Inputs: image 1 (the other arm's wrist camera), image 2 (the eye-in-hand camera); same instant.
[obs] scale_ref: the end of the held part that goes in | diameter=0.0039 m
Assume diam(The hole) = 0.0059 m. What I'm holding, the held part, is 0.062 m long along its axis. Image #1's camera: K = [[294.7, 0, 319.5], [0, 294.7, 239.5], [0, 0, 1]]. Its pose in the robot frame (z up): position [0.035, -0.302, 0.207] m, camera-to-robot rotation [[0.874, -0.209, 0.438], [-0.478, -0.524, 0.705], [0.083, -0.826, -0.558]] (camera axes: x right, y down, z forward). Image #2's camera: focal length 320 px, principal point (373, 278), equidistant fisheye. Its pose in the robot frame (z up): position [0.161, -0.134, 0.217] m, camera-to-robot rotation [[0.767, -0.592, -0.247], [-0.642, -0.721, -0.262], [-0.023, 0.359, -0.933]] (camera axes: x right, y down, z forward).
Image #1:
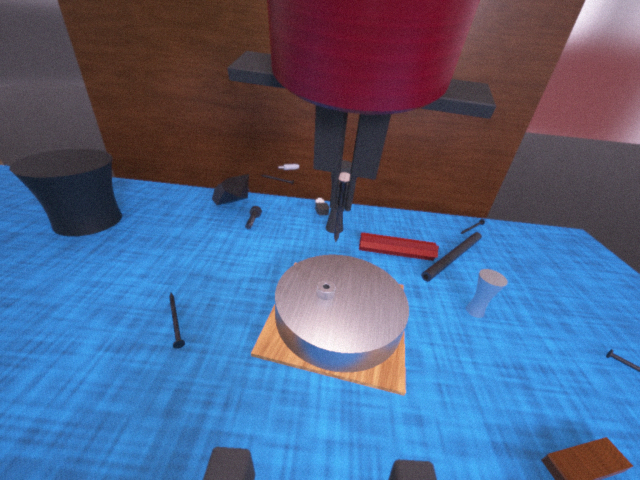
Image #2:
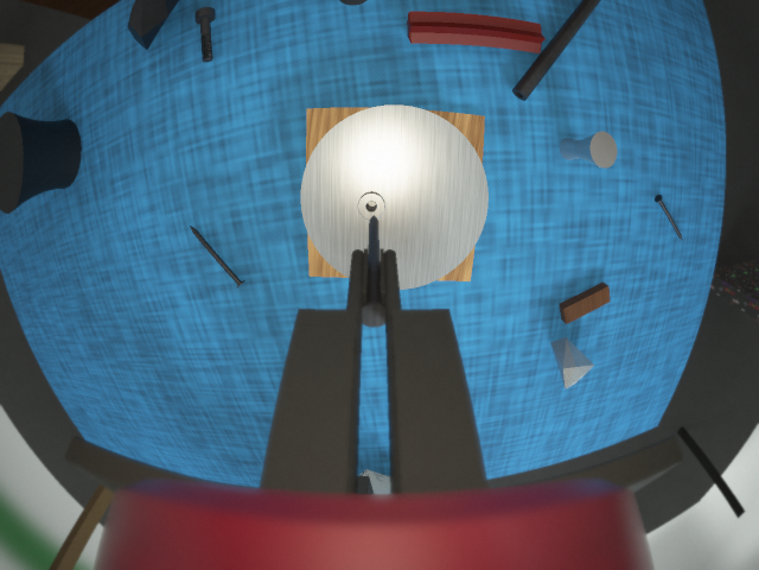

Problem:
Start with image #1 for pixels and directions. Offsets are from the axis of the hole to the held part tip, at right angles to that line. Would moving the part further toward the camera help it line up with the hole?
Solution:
Yes

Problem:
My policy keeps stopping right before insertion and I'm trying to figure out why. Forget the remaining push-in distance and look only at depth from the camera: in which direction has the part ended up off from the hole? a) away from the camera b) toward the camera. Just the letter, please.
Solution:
a

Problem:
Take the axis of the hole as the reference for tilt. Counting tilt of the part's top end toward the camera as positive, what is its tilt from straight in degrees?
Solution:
16°

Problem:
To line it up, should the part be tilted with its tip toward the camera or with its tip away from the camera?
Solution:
Tilt it 16° with its tip toward the camera.

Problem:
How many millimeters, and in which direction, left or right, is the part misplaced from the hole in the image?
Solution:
2.7 mm, right

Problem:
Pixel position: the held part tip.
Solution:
(335, 242)

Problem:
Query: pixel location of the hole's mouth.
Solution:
(326, 286)

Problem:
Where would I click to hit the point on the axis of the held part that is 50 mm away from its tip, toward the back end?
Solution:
(342, 191)

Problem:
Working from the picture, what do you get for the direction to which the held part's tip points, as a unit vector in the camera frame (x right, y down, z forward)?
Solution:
[-0.05, 0.64, 0.76]

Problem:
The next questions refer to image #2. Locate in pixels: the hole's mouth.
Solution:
(371, 206)

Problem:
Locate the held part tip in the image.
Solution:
(373, 215)

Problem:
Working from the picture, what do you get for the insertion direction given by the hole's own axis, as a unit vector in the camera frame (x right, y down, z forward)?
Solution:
[0.02, -0.36, 0.93]

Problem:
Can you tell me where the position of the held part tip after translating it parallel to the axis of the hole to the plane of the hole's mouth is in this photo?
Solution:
(375, 202)

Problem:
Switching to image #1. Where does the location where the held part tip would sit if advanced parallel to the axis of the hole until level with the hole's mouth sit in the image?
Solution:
(329, 284)
